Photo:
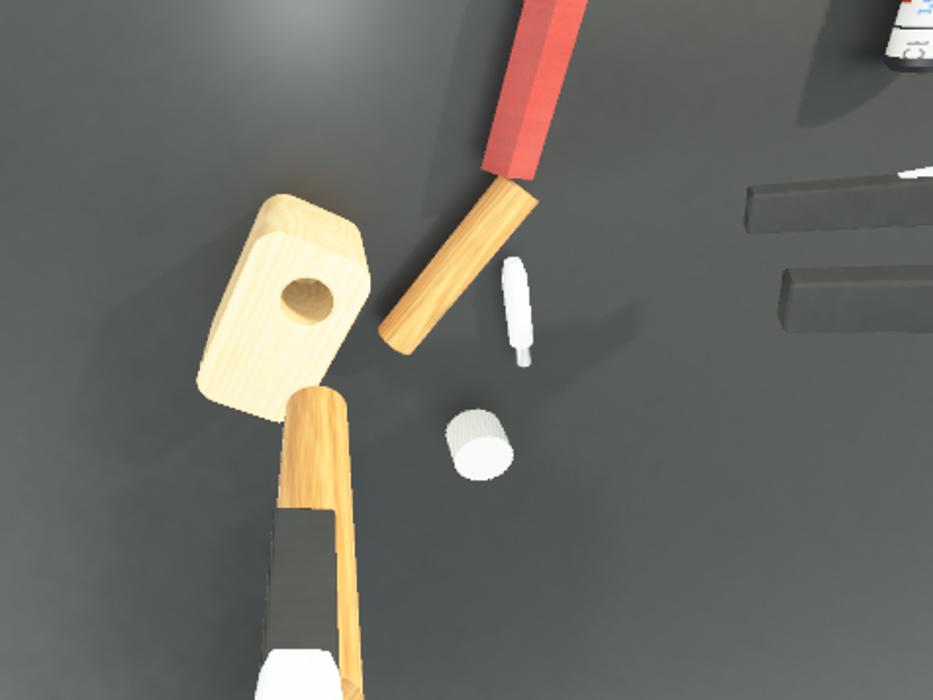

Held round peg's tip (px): [316, 410]
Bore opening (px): [306, 303]
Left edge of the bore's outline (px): [279, 304]
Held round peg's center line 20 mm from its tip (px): [315, 466]
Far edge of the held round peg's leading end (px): [316, 433]
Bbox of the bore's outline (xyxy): [279, 279, 333, 327]
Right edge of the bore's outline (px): [333, 303]
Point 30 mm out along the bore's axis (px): [306, 356]
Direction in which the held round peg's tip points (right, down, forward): [-0.01, -0.51, 0.86]
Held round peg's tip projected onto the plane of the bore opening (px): [314, 330]
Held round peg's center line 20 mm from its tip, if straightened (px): [317, 465]
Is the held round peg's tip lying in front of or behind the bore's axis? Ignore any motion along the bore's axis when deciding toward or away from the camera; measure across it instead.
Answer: Behind
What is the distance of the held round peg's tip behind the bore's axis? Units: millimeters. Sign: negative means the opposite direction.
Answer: 9.4
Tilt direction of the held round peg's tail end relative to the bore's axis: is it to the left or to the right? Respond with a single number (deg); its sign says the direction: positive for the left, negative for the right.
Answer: 1
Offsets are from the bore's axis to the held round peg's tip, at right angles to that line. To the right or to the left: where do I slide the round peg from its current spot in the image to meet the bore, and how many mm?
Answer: To the left, 2.2 mm
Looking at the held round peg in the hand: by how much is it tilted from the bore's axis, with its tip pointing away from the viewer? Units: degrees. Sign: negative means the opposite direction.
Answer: -1
